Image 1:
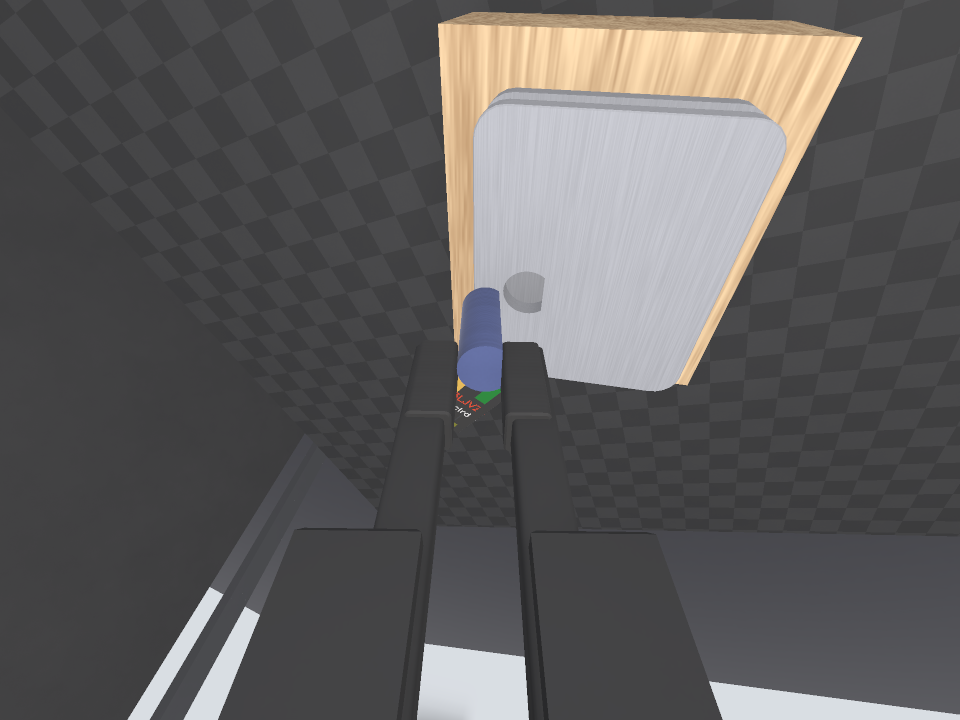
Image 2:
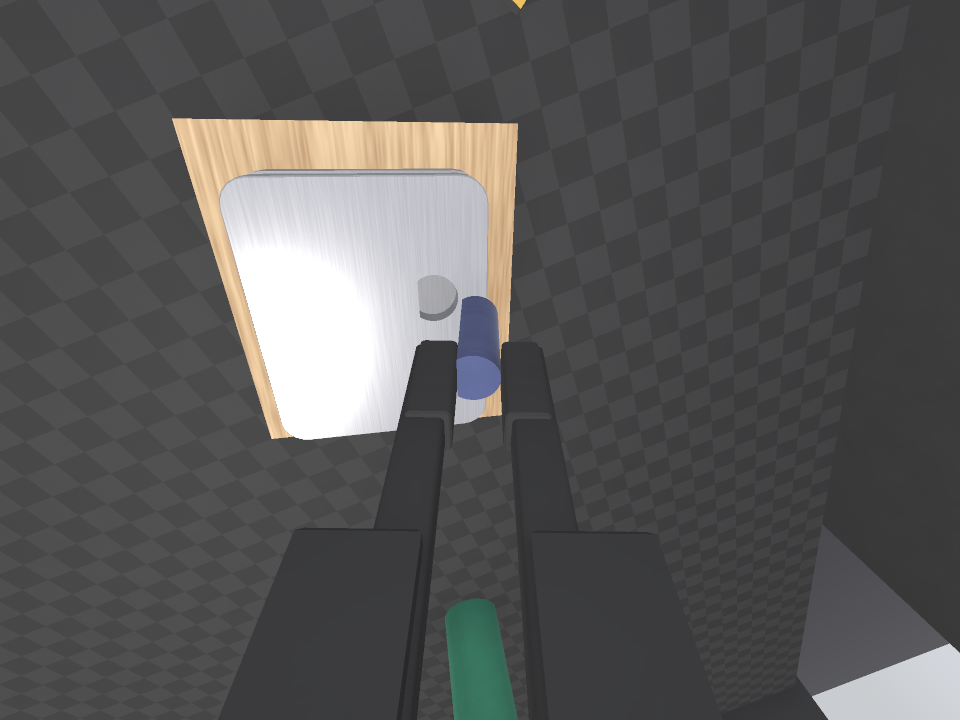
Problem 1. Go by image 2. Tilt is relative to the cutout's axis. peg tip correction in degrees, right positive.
-12
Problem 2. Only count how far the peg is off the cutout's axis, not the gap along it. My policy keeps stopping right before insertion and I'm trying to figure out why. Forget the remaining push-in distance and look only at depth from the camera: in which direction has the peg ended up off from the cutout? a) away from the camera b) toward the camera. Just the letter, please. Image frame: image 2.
a
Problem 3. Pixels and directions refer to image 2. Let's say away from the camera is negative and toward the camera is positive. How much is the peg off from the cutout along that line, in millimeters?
-5.0 mm
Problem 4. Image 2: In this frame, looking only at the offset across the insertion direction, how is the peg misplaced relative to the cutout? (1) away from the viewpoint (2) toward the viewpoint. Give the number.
1
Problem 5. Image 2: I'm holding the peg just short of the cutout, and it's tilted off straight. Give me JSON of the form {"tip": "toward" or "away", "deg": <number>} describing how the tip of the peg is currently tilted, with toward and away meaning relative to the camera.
{"tip": "toward", "deg": 4}
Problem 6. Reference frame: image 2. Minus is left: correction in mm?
-12.1 mm
